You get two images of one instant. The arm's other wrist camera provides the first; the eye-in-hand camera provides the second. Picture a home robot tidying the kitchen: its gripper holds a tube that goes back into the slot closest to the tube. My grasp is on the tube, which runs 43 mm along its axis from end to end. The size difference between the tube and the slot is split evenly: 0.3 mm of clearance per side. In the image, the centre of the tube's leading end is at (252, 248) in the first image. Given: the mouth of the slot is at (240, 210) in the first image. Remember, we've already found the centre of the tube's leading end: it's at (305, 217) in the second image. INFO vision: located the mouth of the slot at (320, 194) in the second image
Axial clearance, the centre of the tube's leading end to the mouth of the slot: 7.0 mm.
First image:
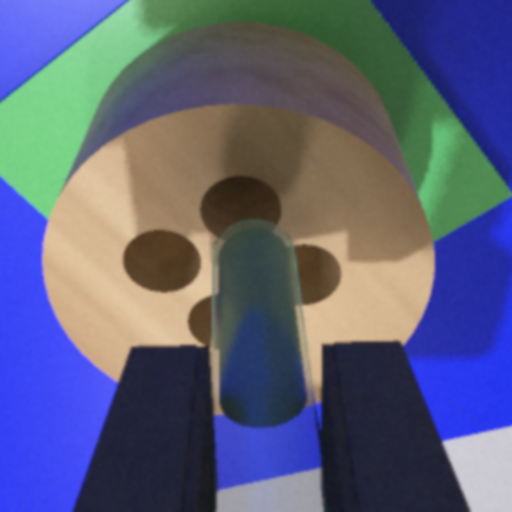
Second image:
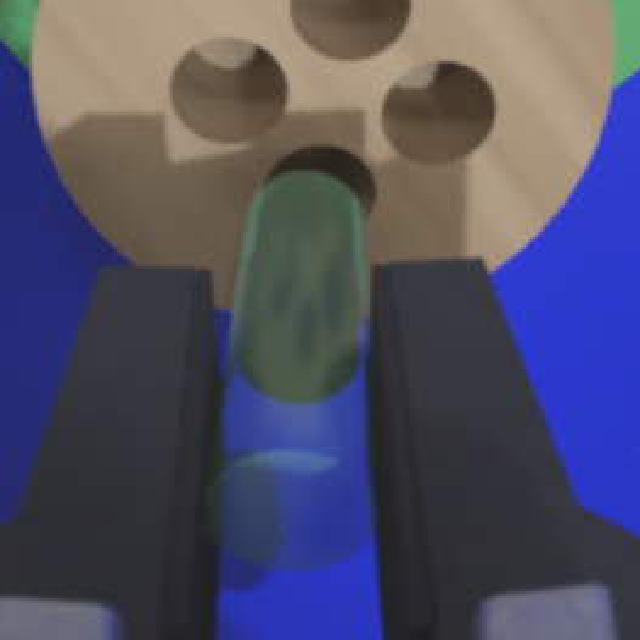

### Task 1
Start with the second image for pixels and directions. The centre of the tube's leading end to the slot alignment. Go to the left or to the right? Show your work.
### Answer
Tip at (305, 217), slot at (320, 194)
Gap along the axis ≈ 7.0 mm
Pushed straight in, it lands at (303, 183)
Its miss has a component of 15.7 px to the left
Scale that way ≈ 9.38 px/mm
Offset = 15.7 / 9.38 = 1.7 mm
Answer: right
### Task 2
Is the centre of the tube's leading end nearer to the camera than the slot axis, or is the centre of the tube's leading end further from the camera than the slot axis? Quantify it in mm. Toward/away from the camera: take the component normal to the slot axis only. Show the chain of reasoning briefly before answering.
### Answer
The second image: tip at (305, 217), slot at (320, 194)
The first image: tip at (252, 248), slot at (240, 210)
Let g be the gap along the axis, d the offset away from the second image's camera, and s the offset to the right in the second image
s ≈ -1.7 mm
In the second image it looks 2.2 mm out along the axis: 0.52 g + 0.86 d + 0.01 s = 2.2
In the first image it looks 5.2 mm out along the axis: 0.57 g - 0.81 d + 0.08 s = 5.2
Solving: g = 7.0 mm, d = -1.7 mm
Answer: 1.7 mm nearer
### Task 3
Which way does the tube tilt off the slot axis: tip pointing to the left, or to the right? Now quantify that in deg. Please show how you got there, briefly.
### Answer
Tip at (305, 217)
30 mm back along its center line: (296, 398)
If it were straight, that would be at (314, 420)
The difference has a component of 16.1 px to the left
At about 13.18 px/mm, that's 16.1 / 13.18 = 1.2 mm
Its back end leans asin(1.2 / 30) = 2° that way, so its tip points to the right
Answer: 2 degrees right
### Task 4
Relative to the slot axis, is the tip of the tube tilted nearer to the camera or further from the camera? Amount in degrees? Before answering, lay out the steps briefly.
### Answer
If it were straight, the tube would be seen about 32° from end-on
It's seen about 28° from end-on
Its back end leans 32 - 28 = 4° nearer to the camera, so its tip points further from the camera
Answer: 4 degrees further
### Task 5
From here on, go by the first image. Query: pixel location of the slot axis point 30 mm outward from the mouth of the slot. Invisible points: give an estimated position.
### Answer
(237, 368)
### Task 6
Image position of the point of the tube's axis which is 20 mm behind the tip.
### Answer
(261, 366)
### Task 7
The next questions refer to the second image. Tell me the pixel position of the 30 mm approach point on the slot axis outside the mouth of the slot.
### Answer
(332, 376)
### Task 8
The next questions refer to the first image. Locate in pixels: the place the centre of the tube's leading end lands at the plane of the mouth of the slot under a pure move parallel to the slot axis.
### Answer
(252, 218)
